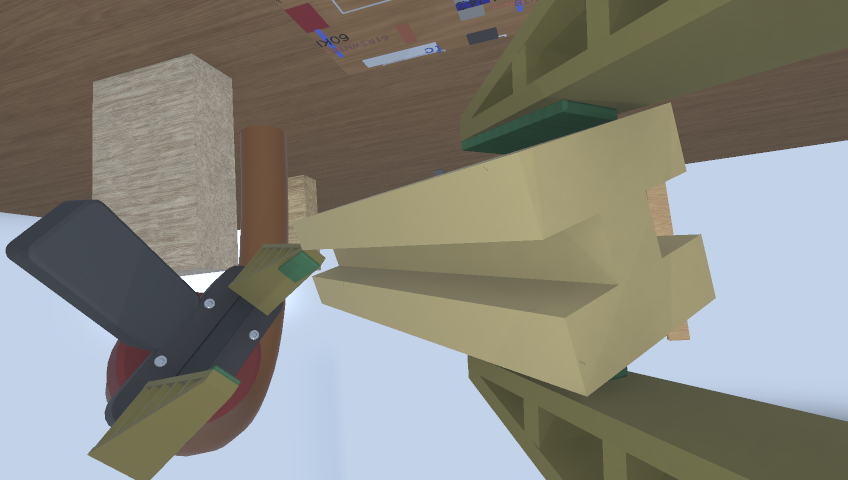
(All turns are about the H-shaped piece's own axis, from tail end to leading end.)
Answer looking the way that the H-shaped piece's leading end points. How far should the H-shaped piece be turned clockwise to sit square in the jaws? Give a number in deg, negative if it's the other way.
18
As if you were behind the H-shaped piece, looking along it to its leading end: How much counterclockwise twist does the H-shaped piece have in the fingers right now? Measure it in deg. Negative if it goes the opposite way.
18
